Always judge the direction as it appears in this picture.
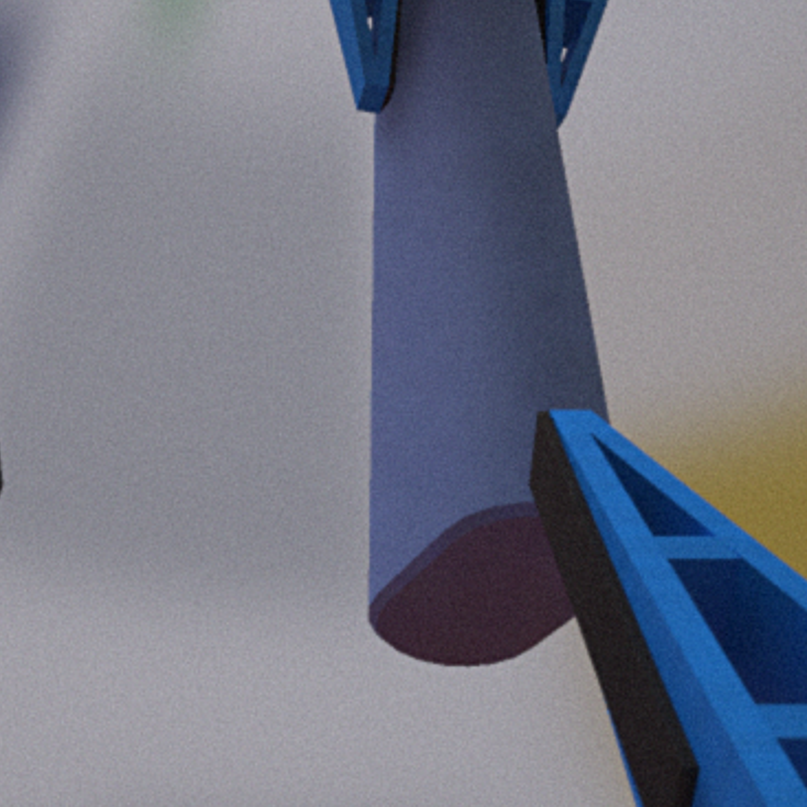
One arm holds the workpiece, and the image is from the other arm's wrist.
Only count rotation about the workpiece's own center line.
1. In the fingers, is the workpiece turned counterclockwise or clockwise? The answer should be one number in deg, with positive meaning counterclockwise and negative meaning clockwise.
-17
